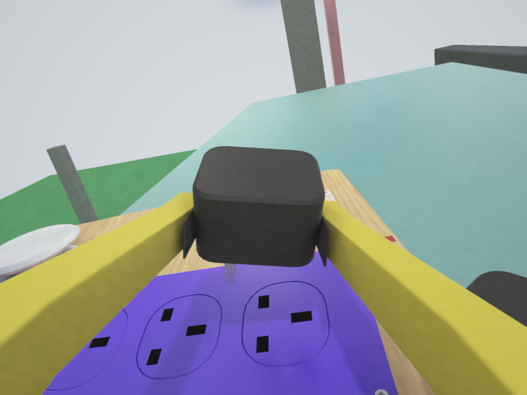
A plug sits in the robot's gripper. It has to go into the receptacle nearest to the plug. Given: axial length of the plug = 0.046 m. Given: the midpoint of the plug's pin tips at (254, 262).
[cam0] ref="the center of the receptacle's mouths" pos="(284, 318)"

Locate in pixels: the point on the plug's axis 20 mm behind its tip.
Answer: (256, 226)
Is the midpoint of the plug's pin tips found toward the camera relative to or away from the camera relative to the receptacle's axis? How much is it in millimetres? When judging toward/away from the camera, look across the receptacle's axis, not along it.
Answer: 14.9 mm away
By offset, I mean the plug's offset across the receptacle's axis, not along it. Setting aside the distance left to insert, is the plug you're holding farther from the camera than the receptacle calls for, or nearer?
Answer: Farther
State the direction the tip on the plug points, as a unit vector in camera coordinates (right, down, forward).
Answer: [-0.06, 0.83, 0.55]
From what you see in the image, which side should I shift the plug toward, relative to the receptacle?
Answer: The right
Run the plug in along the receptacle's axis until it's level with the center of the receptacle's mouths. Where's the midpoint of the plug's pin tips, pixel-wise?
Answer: (266, 297)
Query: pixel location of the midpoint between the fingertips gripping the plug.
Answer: (257, 211)
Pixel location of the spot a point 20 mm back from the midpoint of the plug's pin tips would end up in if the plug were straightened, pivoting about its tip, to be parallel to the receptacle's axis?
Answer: (243, 226)
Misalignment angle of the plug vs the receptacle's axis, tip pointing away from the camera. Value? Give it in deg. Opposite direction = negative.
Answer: 5
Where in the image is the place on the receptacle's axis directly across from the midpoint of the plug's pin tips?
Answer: (273, 282)
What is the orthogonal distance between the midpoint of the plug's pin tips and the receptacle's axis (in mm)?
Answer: 15.8
